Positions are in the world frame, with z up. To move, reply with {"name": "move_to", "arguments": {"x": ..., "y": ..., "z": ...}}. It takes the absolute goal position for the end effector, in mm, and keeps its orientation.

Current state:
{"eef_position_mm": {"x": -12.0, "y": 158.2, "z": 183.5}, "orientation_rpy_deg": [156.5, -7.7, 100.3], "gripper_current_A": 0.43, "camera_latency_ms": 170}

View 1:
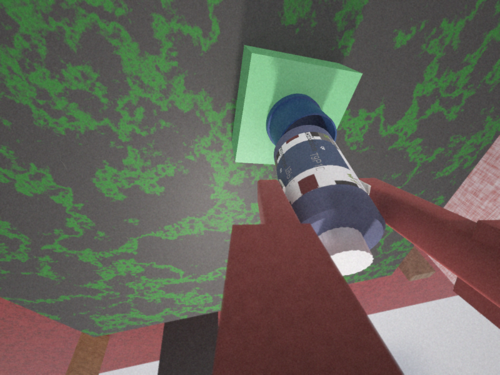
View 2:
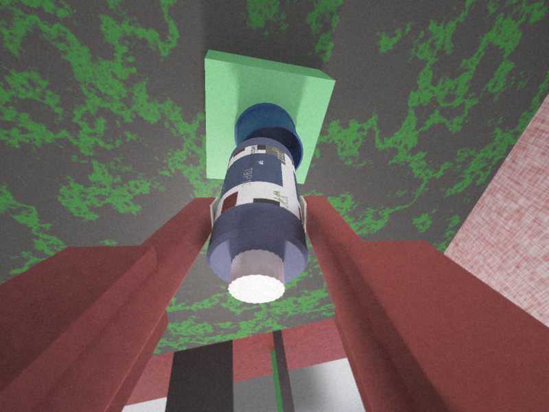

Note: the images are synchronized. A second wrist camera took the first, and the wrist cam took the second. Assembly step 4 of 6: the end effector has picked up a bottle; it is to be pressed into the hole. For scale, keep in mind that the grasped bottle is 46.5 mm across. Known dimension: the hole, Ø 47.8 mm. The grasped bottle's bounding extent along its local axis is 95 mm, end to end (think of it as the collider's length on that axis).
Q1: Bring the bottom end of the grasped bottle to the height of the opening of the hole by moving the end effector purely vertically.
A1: {"name": "move_to", "arguments": {"x": -12.0, "y": 158.2, "z": 170.9}}

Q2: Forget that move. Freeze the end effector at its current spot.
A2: {"name": "move_to", "arguments": {"x": -12.0, "y": 158.2, "z": 183.5}}
